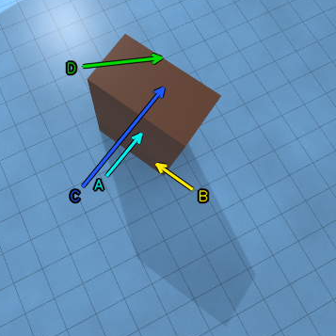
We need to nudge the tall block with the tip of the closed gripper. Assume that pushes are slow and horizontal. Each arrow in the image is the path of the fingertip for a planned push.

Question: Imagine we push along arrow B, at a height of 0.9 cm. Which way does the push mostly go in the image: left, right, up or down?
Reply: left

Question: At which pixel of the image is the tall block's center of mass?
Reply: [147, 116]

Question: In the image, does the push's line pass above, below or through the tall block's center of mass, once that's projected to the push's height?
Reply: Below it

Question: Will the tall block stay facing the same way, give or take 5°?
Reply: No.
